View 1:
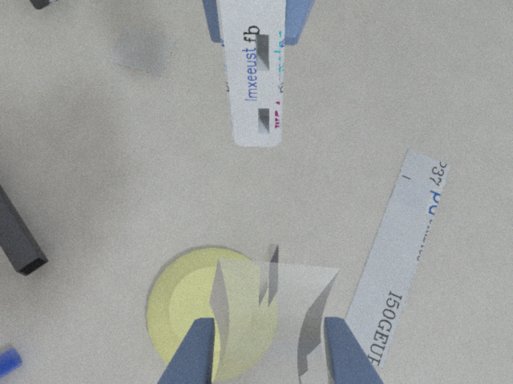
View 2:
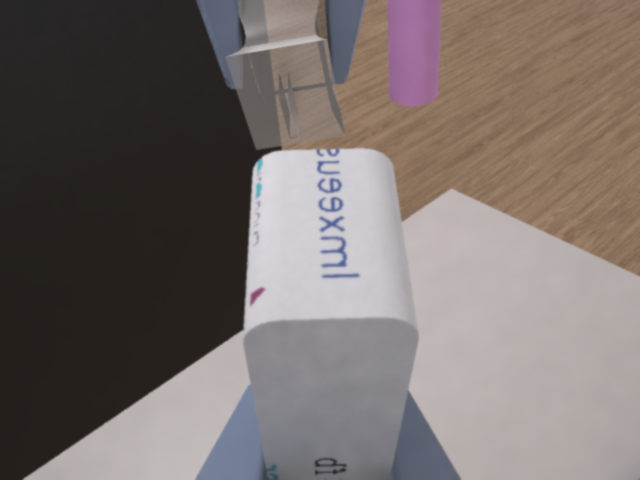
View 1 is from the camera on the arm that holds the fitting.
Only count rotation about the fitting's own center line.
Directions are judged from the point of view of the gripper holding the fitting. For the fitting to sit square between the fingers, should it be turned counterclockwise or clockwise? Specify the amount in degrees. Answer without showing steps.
counterclockwise, 10°

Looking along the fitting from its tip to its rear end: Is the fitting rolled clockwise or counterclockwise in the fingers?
counterclockwise
